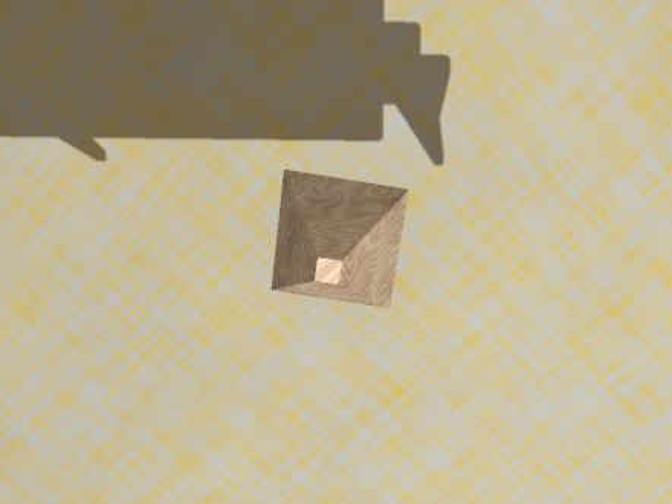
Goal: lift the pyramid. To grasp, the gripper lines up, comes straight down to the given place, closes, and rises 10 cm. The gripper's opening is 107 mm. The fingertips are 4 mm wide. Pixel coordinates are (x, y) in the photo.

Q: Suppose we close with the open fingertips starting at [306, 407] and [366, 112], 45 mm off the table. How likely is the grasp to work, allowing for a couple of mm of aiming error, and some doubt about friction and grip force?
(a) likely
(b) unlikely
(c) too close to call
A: a
